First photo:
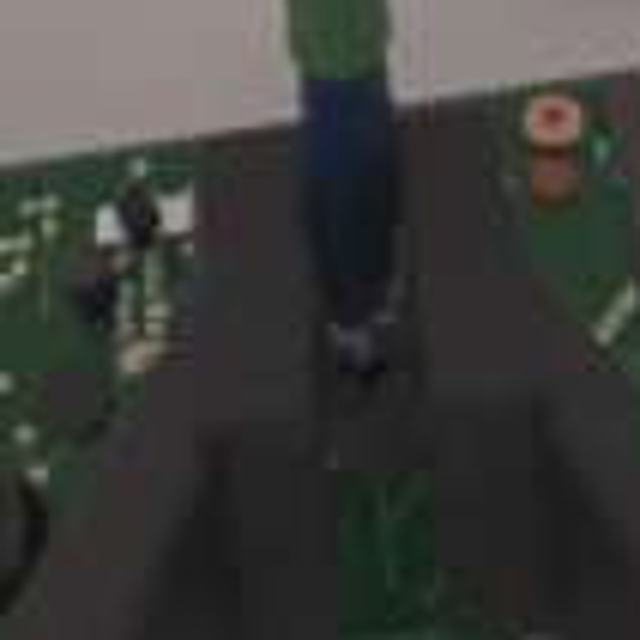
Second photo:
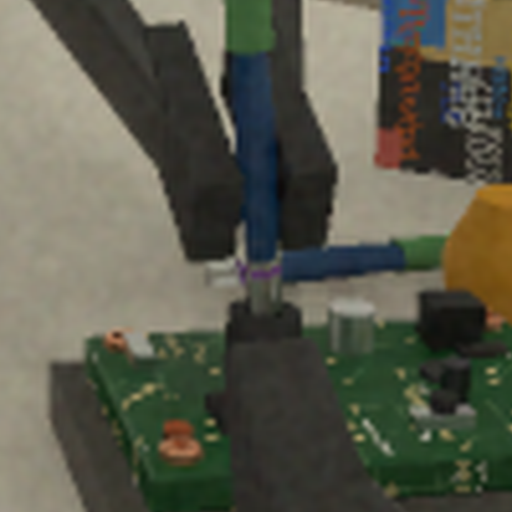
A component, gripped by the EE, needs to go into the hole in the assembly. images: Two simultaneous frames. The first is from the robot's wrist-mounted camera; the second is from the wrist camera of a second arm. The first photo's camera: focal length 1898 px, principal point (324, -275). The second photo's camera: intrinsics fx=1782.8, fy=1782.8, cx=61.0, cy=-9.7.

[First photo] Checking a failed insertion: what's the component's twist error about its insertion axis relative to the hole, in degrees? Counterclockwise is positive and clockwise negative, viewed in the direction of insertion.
-25.4°
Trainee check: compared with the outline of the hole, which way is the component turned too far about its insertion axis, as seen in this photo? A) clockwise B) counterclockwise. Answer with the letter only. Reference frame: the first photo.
A
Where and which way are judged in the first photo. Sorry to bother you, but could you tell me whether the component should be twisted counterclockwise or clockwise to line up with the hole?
Counterclockwise
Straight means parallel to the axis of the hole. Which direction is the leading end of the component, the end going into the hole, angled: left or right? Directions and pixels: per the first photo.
left
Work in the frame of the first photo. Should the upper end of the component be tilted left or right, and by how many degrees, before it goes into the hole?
Left, 5.0 degrees
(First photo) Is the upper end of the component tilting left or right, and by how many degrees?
Right, 5.0 degrees
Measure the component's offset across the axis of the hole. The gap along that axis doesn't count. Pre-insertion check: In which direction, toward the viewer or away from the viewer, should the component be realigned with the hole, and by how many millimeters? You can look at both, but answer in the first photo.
Toward the viewer, 1 mm
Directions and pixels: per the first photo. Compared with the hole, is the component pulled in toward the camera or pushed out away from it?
Pushed out
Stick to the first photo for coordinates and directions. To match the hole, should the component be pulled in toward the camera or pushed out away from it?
Pulled in
